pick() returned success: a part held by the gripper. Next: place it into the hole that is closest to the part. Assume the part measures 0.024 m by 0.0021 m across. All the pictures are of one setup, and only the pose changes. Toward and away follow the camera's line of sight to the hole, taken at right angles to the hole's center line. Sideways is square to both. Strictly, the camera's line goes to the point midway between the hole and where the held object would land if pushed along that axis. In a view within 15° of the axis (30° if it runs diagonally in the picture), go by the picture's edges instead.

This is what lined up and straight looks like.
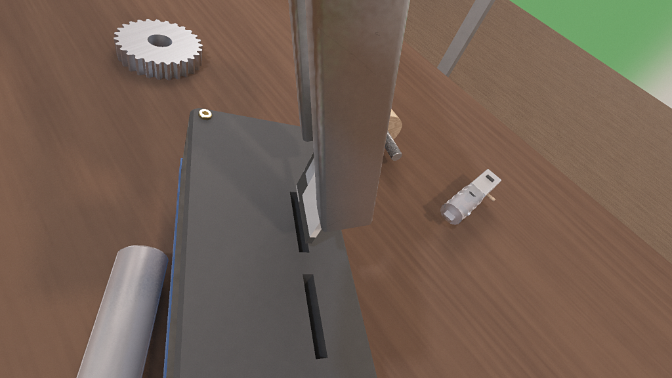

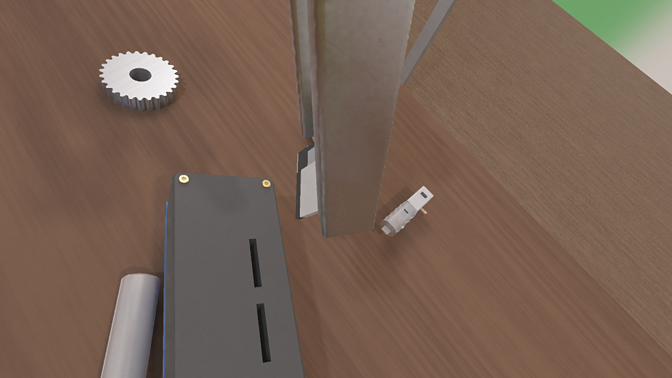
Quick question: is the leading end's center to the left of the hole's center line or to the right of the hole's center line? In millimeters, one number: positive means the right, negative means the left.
-2.2
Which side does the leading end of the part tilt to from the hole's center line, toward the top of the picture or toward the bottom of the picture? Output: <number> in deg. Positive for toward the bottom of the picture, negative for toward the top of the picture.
-20
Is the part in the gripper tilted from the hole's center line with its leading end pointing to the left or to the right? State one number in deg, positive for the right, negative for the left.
-5
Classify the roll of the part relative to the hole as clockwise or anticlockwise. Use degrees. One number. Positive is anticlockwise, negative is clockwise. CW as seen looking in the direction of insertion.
-4
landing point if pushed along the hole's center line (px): [250, 260]
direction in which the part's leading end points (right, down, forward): [-0.48, 0.20, 0.86]

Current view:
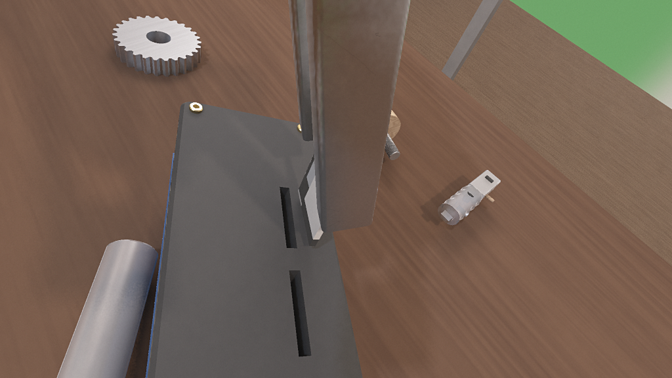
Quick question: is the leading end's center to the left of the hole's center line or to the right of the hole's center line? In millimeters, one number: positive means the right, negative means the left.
+5.6
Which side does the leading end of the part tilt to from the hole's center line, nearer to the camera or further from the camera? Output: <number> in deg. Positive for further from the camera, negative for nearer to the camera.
-1
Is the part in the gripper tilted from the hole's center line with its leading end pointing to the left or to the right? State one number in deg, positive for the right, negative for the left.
+3
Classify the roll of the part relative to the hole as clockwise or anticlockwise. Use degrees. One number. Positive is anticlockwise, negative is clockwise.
+1
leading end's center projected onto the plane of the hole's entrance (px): [303, 221]
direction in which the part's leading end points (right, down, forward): [-0.35, 0.66, 0.67]

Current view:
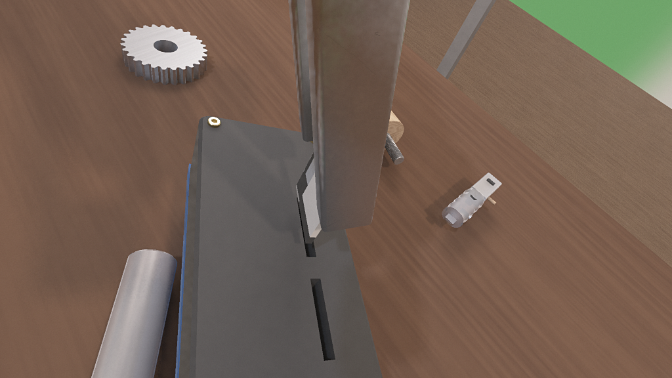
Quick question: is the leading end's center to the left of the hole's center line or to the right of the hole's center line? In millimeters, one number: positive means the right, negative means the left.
-3.2
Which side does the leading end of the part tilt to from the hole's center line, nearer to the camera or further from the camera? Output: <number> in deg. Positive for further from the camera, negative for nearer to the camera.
0
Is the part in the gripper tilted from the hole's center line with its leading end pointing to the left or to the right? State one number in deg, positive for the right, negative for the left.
0
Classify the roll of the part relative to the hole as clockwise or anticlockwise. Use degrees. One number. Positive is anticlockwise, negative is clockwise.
0
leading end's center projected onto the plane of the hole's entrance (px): [296, 225]
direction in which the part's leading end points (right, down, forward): [-0.40, 0.61, 0.68]

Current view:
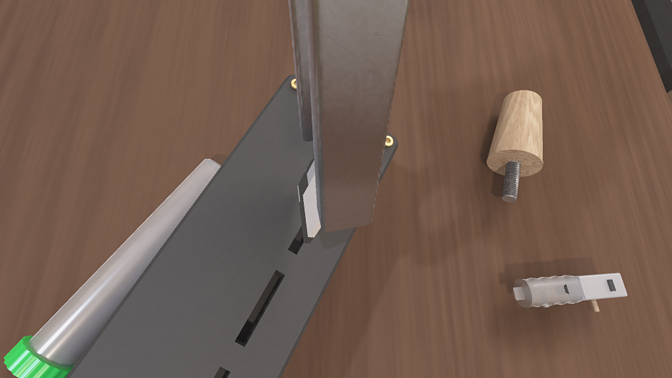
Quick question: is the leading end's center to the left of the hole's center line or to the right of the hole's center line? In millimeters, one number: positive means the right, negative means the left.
-3.7
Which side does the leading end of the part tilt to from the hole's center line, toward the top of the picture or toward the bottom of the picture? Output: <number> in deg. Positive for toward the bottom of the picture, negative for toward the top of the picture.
+22
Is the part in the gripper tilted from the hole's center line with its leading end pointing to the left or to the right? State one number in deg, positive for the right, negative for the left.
-9
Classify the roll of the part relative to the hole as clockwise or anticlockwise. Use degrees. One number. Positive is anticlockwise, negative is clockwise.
+29
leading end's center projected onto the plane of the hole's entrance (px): [299, 218]
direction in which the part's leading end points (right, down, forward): [-0.40, 0.61, 0.68]

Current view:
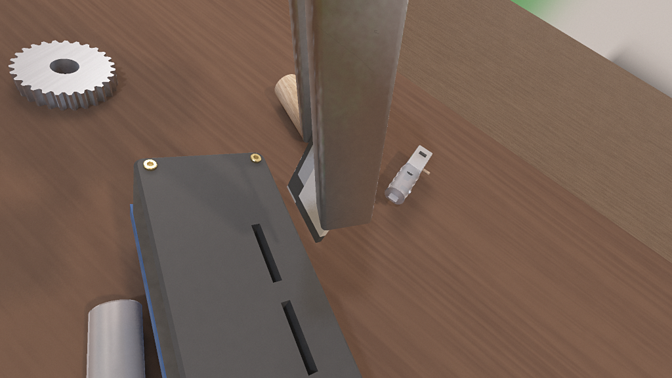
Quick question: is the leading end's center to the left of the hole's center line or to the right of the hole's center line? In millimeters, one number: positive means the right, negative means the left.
+4.9
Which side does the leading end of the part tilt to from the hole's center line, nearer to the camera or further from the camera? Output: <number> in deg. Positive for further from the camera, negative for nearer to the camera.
0
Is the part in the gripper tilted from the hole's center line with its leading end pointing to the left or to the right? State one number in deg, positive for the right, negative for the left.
0
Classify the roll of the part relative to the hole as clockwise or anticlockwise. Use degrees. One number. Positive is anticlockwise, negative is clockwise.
+3
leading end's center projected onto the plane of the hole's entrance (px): [281, 249]
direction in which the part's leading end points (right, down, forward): [-0.40, 0.61, 0.69]

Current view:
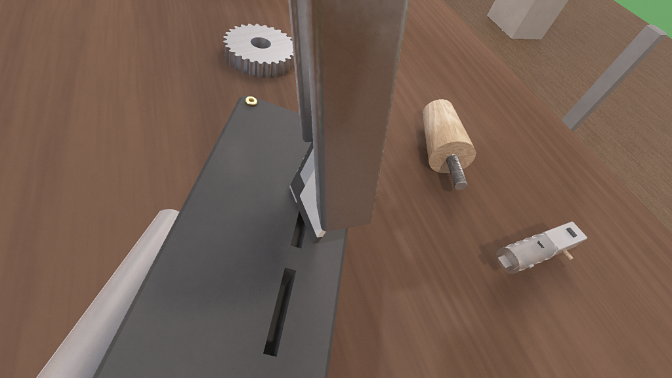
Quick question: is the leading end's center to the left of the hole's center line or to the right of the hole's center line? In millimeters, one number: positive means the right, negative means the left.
-0.4
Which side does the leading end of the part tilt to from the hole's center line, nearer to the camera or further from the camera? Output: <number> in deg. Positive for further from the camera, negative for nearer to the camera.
-5
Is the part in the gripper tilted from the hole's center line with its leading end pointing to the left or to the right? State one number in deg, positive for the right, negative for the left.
-3
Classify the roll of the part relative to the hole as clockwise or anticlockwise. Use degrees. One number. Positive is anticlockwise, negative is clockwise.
+31
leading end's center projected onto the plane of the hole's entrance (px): [302, 214]
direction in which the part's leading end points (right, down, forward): [-0.40, 0.61, 0.68]

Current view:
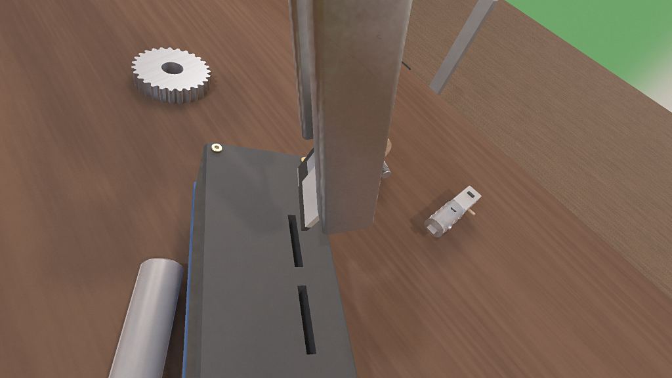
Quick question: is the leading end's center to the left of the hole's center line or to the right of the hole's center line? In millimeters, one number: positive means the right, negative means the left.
-5.9
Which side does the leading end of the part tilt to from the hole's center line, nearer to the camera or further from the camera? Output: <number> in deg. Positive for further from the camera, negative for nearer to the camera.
+12
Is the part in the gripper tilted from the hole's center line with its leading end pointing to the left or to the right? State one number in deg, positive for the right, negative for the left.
-7
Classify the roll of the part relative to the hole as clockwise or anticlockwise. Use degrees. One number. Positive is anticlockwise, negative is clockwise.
0
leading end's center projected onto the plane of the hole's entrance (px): [277, 242]
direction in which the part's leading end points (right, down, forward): [-0.43, 0.41, 0.81]
